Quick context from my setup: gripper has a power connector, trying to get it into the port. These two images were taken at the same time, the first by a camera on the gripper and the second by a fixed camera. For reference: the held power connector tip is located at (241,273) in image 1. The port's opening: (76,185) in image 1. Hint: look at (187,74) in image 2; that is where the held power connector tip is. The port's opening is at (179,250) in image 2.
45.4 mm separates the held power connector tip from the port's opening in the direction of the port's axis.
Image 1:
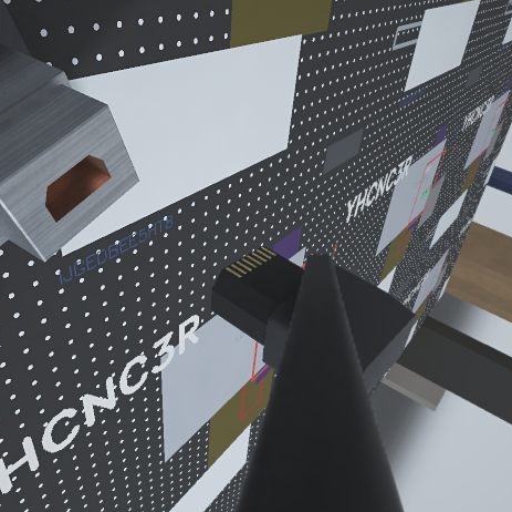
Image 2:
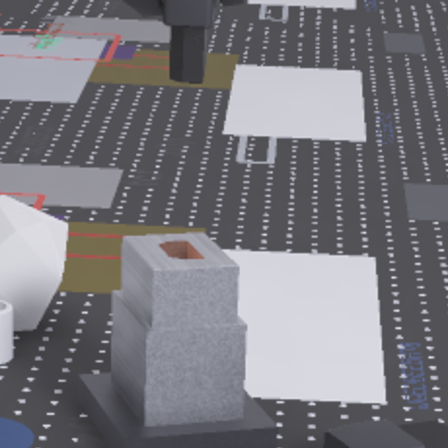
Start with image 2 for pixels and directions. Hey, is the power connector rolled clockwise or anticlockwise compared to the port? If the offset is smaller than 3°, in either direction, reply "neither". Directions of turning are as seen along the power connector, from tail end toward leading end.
clockwise
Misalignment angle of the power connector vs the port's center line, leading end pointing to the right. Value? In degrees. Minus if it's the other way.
-0.4
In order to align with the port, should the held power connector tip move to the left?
yes
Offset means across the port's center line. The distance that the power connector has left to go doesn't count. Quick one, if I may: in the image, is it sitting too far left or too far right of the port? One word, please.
right
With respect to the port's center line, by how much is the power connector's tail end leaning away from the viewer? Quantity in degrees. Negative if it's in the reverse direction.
-4.1
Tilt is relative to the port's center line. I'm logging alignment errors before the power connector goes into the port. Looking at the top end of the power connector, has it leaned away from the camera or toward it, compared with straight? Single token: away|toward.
toward
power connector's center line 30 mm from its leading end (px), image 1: (371,354)
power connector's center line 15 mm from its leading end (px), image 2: (189,14)
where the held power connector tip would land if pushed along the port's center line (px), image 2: (182,249)
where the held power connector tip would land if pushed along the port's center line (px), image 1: (79,187)
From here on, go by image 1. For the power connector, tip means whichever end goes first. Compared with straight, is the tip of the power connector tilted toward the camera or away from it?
The tip is tilted 2.6° away from the camera.
